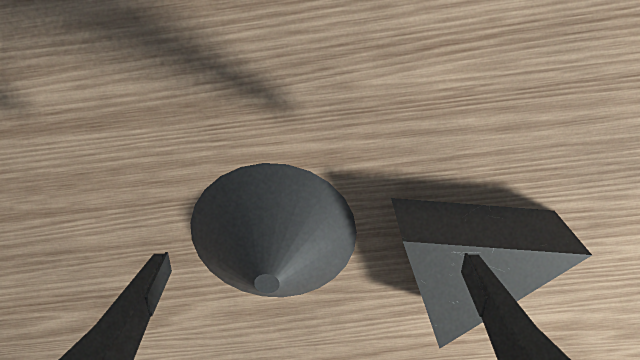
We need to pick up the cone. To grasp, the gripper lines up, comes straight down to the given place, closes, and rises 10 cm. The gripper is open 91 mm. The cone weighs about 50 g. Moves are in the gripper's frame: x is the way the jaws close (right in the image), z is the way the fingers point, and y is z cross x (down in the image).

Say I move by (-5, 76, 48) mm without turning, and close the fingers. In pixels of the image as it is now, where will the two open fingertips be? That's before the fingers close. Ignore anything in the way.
(213, 318) and (398, 318)

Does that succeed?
No

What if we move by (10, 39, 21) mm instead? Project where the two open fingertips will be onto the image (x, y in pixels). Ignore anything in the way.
(226, 302) and (455, 303)

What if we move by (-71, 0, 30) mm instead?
(2, 208) and (248, 209)

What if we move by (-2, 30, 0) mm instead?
(179, 328) and (443, 329)

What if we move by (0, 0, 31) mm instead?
(194, 206) and (438, 208)

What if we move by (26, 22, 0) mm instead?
(258, 312) and (528, 313)

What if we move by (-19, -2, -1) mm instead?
(105, 258) and (403, 259)

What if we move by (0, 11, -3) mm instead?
(173, 294) and (458, 295)
